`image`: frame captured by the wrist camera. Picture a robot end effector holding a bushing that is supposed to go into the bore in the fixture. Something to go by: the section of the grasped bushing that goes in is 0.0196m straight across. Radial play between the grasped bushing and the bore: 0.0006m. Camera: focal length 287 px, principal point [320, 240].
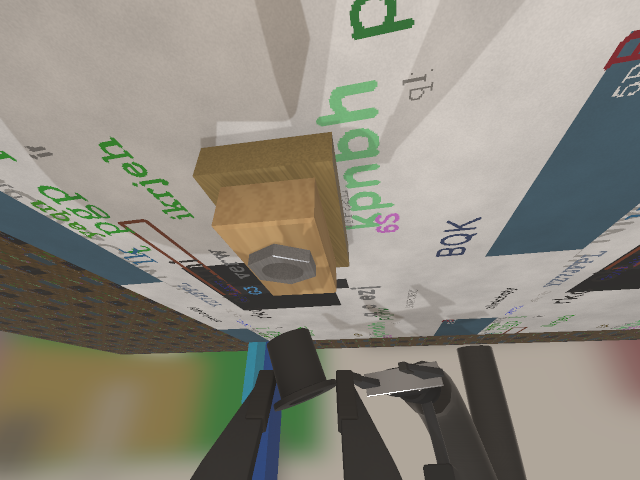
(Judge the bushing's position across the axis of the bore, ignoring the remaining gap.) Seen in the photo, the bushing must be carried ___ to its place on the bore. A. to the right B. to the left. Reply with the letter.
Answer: B
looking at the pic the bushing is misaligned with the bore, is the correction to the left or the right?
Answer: to the left
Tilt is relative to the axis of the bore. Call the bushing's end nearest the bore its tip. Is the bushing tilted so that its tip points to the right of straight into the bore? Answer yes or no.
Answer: no
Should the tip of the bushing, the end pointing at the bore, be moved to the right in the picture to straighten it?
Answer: Yes
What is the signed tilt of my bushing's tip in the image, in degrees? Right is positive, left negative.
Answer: -21°
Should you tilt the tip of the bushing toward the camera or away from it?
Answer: toward
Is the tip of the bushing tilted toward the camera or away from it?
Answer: away
